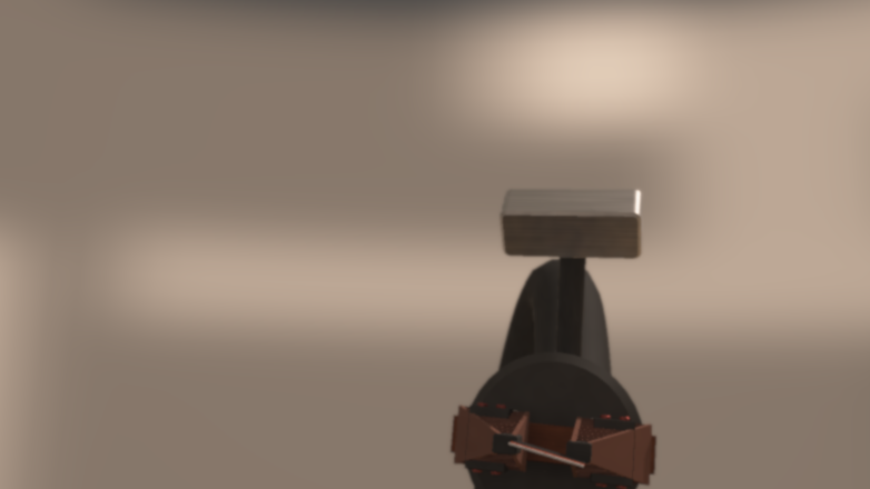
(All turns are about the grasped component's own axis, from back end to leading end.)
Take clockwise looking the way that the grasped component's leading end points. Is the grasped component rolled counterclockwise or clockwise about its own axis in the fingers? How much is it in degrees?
Counterclockwise, 11 degrees

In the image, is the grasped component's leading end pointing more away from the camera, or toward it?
Toward

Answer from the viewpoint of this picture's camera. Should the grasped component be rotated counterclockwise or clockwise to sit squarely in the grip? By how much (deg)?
Counterclockwise, 11 degrees

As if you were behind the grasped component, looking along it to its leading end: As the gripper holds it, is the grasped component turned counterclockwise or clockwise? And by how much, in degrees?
Counterclockwise, 11 degrees

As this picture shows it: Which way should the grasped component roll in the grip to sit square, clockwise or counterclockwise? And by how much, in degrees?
Counterclockwise, 11 degrees
